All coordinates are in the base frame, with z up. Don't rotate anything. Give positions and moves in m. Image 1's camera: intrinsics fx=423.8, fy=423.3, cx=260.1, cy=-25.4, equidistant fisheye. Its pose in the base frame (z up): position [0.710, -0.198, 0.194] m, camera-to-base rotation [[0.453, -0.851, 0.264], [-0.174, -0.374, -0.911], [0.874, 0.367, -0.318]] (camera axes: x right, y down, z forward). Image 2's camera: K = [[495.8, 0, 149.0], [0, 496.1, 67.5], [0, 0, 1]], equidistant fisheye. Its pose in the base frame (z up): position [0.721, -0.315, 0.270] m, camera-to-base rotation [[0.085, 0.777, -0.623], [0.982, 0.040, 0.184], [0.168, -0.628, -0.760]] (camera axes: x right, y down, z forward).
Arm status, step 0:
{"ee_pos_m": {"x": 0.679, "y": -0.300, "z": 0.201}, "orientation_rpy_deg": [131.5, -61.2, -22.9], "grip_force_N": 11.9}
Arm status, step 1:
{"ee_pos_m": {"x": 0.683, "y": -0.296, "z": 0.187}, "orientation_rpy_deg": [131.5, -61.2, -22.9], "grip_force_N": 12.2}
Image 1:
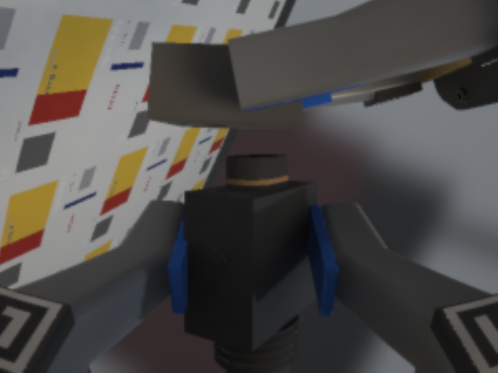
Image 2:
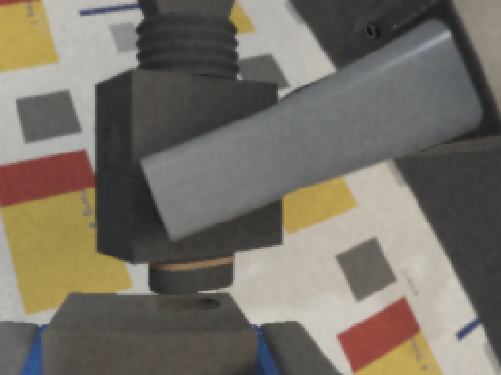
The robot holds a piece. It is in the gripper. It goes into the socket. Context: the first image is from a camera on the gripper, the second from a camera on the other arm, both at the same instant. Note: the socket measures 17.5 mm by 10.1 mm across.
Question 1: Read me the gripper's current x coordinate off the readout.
0.683 m
